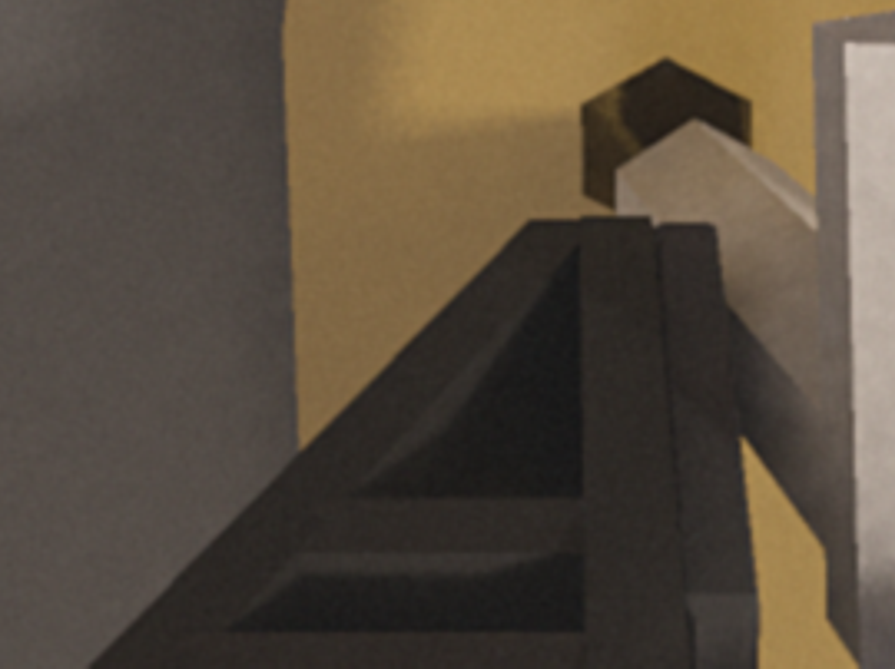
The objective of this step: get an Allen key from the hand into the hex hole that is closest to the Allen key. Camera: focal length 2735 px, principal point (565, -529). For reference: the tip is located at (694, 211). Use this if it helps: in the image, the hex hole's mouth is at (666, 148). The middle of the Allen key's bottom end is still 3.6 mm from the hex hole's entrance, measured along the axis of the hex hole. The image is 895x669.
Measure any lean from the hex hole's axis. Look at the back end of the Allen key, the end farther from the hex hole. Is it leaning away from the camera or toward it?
Toward it
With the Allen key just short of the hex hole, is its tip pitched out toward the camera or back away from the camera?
Back away from the camera
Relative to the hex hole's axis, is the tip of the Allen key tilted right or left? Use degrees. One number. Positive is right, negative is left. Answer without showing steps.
-10.0
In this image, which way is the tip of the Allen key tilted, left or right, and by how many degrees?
Left, 10.0 degrees
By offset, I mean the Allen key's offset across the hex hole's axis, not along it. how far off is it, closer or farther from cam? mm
farther, 1.1 mm
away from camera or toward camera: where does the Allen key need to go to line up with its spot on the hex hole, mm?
toward camera, 1.1 mm
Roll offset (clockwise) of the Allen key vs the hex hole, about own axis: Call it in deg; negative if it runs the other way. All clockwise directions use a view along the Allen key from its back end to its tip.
0.9
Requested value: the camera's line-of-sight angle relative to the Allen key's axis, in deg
16.5°
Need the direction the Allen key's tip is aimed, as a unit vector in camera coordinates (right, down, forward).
[-0.15, 0.05, 0.99]
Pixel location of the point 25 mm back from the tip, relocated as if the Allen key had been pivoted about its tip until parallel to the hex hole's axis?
(731, 592)
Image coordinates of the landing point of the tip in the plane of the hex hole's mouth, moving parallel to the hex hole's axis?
(690, 170)
